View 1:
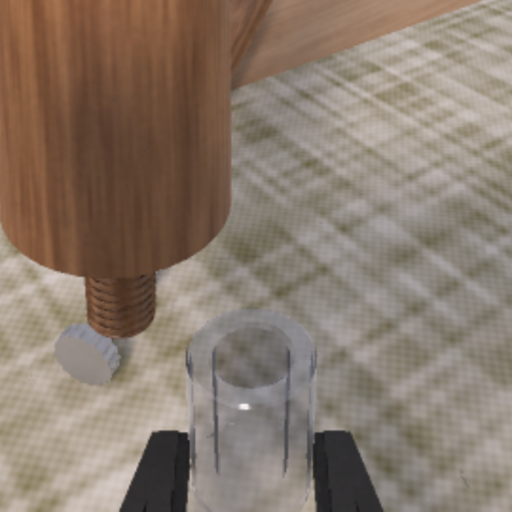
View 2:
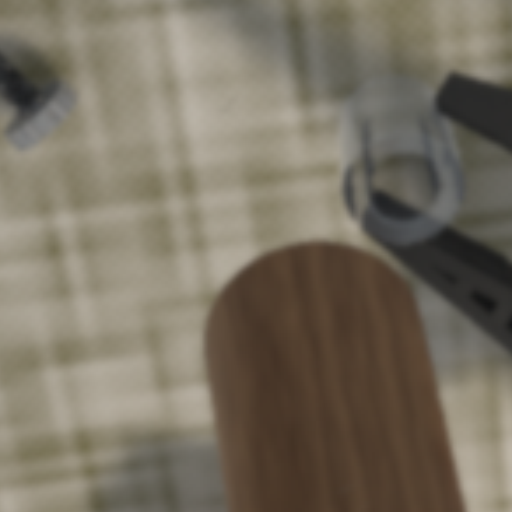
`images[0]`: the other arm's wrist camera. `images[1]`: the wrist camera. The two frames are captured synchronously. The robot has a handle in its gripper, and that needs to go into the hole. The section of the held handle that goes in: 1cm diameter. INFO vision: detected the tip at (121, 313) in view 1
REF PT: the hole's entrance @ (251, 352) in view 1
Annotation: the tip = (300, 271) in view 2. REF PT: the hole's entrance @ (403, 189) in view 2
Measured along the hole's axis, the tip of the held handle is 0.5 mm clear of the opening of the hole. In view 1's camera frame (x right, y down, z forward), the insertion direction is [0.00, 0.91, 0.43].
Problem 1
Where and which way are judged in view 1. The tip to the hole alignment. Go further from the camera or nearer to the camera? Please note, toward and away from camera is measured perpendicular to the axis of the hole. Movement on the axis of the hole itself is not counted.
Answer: nearer
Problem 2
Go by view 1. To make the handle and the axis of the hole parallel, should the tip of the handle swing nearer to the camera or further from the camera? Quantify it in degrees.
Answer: 4 deg nearer
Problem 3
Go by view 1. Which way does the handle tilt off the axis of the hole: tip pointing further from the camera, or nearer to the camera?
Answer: further
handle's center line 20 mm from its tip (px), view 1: (118, 203)
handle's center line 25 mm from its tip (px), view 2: (316, 354)
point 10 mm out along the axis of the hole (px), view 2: (408, 218)
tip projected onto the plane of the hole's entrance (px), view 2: (300, 269)
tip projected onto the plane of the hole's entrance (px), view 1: (122, 316)
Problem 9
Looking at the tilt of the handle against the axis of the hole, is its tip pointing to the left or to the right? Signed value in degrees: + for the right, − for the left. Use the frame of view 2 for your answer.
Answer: -5
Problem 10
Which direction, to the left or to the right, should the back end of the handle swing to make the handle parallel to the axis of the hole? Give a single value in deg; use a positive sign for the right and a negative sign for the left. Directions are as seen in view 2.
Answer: -5
